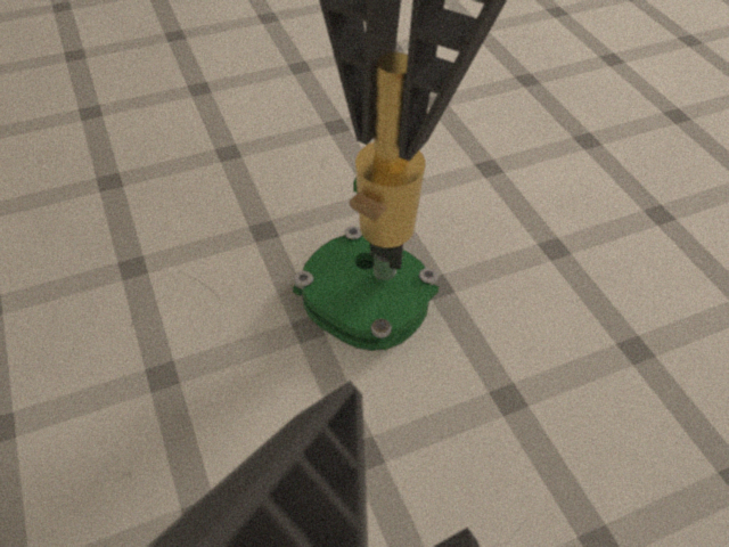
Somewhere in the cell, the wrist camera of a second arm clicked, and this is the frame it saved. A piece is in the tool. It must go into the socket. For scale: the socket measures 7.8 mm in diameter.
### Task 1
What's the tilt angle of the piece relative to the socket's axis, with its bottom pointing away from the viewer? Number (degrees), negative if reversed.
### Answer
1
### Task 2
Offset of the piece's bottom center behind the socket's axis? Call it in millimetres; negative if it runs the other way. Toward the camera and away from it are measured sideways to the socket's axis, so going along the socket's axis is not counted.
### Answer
-6.7
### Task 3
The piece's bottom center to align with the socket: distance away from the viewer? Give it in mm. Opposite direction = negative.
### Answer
6.7
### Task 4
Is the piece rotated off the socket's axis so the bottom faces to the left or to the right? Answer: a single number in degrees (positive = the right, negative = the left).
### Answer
1
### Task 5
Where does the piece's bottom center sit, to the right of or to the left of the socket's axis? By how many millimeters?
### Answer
Right, 6.4 mm
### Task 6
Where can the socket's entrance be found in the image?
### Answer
[365, 261]
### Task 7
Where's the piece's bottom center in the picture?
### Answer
[384, 272]
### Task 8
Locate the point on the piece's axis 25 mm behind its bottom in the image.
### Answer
[387, 219]
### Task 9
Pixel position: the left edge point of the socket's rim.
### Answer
[354, 260]
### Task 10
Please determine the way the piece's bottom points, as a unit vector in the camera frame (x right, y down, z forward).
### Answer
[-0.01, 0.62, 0.79]
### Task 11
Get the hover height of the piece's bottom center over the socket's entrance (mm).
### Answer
2.4 mm
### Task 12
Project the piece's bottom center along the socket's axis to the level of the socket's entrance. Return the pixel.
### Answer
[384, 277]
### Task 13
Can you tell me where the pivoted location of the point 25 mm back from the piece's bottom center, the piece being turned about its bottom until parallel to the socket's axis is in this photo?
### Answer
[388, 218]
